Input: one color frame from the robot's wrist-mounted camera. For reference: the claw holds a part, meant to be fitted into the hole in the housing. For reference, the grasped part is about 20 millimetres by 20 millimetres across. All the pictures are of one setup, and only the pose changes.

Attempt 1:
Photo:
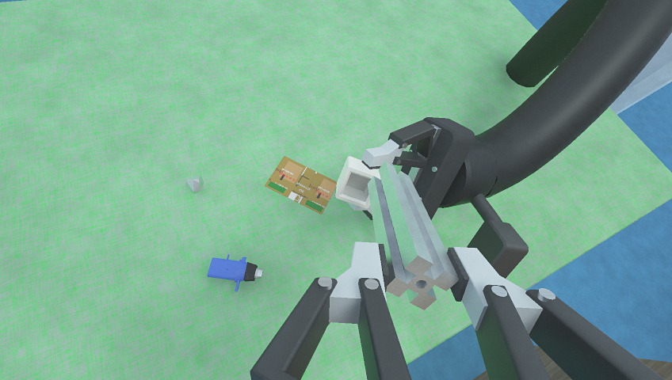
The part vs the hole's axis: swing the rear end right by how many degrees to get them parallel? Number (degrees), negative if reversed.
-0.6

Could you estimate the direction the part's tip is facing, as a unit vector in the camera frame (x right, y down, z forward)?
[0.04, -0.45, 0.89]

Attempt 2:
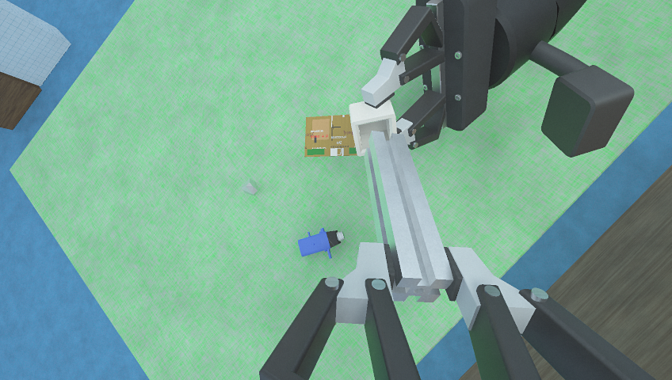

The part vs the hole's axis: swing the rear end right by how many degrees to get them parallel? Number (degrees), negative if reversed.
0.0

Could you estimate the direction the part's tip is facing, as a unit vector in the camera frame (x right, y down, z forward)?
[-0.03, -0.71, 0.70]

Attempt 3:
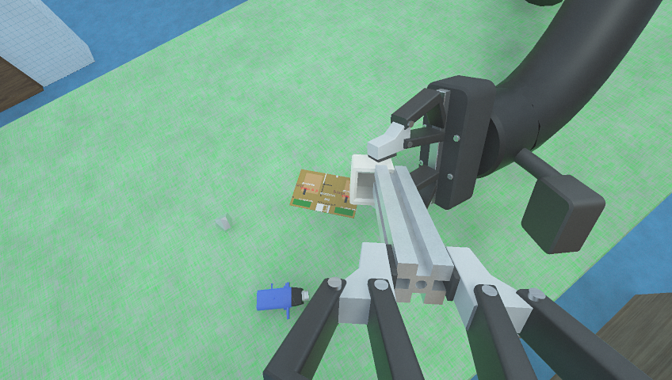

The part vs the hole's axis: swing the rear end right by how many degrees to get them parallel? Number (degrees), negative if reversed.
-0.9

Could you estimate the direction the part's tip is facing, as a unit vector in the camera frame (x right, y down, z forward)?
[0.04, -0.46, 0.89]
